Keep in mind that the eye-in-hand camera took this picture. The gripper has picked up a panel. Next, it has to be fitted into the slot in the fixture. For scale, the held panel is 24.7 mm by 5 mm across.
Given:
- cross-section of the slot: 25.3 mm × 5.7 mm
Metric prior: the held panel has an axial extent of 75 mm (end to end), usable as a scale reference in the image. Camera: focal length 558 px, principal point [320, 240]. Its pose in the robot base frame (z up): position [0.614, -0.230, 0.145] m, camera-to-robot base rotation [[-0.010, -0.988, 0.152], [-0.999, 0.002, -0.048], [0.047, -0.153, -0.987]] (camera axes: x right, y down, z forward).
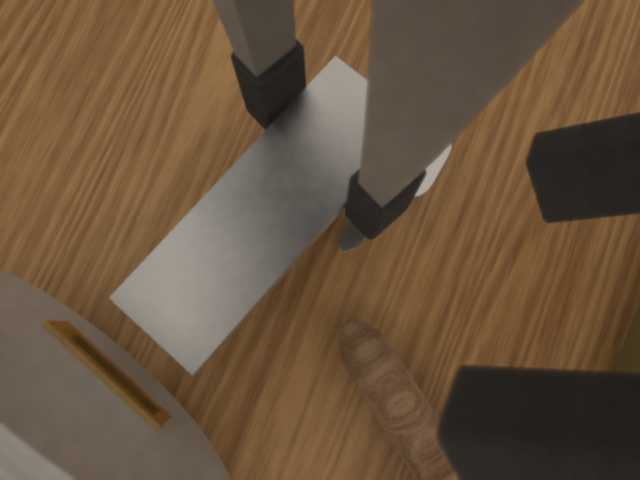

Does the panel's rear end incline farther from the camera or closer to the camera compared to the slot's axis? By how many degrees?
0°

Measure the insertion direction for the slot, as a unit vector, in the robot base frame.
[-0.75, 0.66, 0.00]

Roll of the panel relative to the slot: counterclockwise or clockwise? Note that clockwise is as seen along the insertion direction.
Clockwise

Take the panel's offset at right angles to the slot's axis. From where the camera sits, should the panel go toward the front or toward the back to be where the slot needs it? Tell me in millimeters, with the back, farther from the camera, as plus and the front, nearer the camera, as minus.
-5.1 mm

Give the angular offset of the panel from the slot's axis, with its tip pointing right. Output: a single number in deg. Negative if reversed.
0

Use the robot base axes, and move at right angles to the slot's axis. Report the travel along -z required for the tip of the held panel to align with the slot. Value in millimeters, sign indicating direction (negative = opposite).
-5.3

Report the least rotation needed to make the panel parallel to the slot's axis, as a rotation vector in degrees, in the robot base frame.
[0, 0, 0]
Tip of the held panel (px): [152, 337]
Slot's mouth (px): [111, 370]
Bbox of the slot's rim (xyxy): [61, 329, 160, 414]
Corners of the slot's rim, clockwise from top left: [61, 329], [72, 329], [160, 410], [153, 414]
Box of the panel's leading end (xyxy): [108, 298, 197, 376]
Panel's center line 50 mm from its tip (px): [305, 168]
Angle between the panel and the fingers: 89°
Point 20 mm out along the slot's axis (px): [179, 296]
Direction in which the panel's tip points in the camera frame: [-0.65, 0.74, -0.15]
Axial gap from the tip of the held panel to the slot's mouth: 9.3 mm
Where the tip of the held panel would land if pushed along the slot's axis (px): [122, 370]
